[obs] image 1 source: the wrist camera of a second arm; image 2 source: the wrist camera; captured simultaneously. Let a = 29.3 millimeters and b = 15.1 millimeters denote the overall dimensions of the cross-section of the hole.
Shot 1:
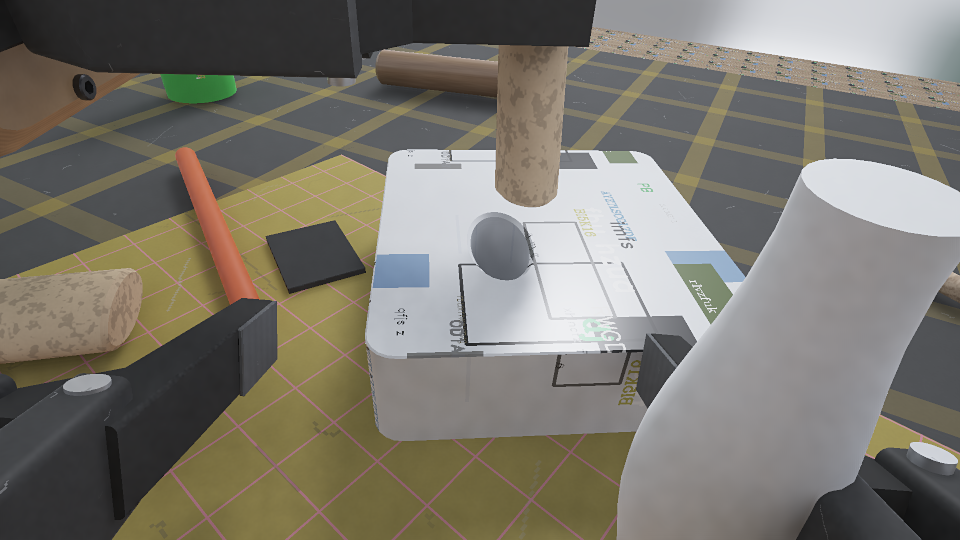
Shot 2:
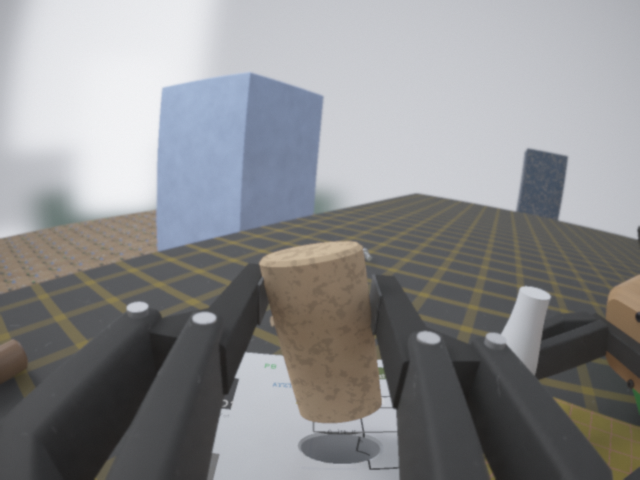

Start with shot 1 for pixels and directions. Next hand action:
Tilt the held component's top 3° right and 14° closer to the camera, pivoting on its tip. Roll it 3° counterclockwise, as seen from its top. Shift the held component 5 mm left and 2 mm closer to the camera. Then slide it straight in.
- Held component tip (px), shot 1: (525, 192)
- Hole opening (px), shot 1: (499, 243)
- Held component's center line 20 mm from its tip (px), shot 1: (529, 107)
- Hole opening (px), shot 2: (341, 447)
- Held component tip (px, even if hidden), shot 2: (341, 410)
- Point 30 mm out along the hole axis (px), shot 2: (351, 385)
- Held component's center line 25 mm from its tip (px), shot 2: (329, 354)
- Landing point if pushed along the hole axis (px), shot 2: (337, 436)
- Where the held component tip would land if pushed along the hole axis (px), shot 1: (520, 240)
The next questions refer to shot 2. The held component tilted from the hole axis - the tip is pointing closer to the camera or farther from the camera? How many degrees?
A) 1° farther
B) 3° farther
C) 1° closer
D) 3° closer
B
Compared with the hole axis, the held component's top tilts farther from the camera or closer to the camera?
Closer
